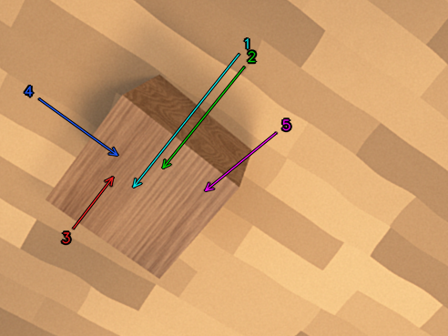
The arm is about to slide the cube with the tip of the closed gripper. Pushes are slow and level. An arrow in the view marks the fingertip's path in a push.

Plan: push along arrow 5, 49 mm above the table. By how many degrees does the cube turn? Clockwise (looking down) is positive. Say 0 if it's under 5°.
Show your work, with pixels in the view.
The push goes from [276, 132] to [205, 190].
In the view, it goes mostly left.
The center of mass is at [159, 172]. Projected to the push's height, it's at [147, 186].
The push's line passes below the center of mass.
Pushing left, below the center of mass, turns it clockwise.
Answer: 23
